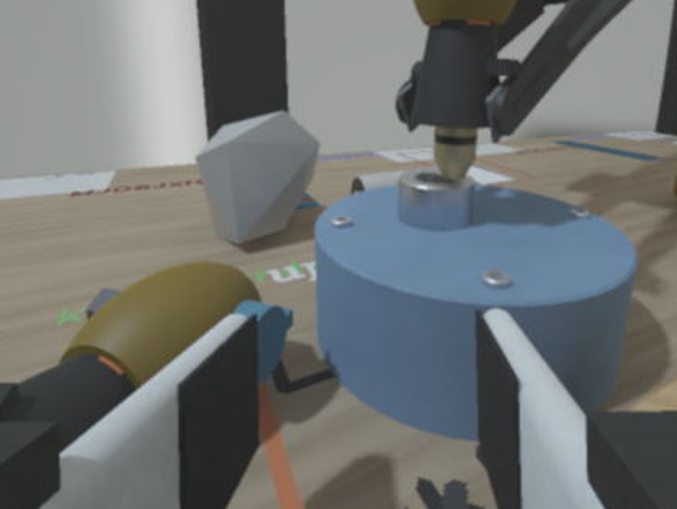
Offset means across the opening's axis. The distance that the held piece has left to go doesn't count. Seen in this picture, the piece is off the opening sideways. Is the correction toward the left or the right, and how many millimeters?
Toward the left, 5.0 mm
